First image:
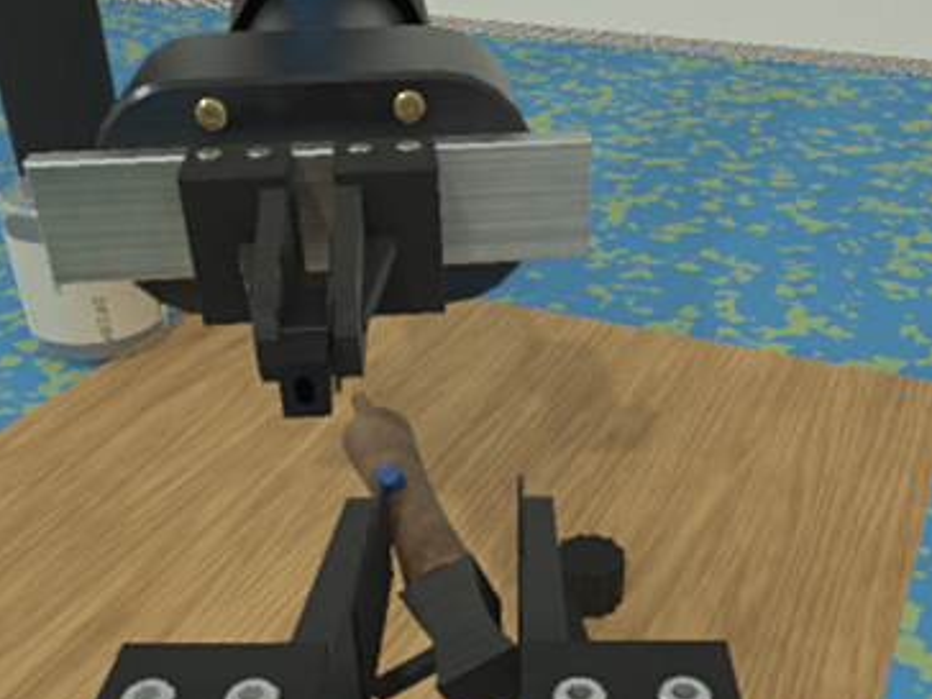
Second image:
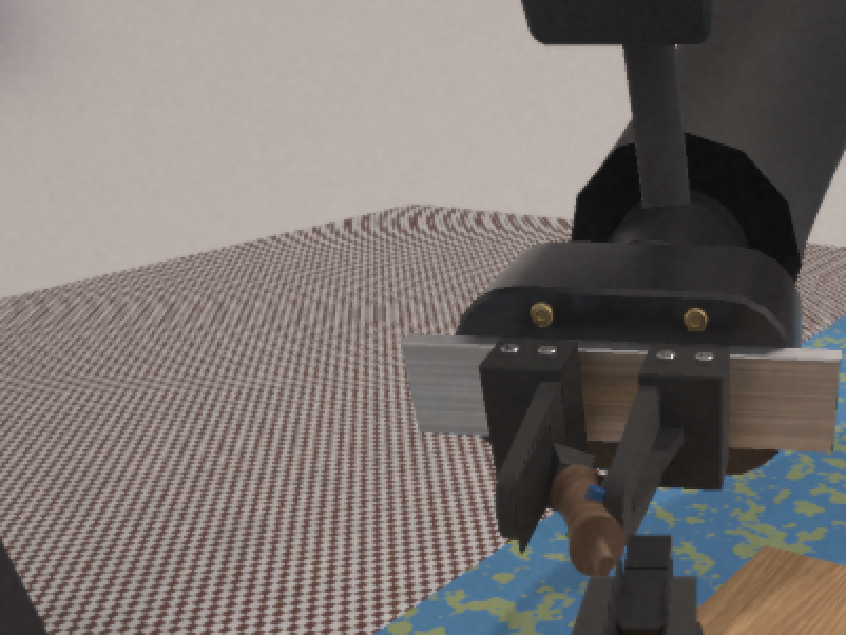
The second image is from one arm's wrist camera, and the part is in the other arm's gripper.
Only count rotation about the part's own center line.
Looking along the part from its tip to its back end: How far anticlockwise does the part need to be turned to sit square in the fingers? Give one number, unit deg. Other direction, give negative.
20
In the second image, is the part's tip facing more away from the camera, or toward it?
toward
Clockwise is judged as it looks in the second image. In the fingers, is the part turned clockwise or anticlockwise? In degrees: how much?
clockwise, 20°
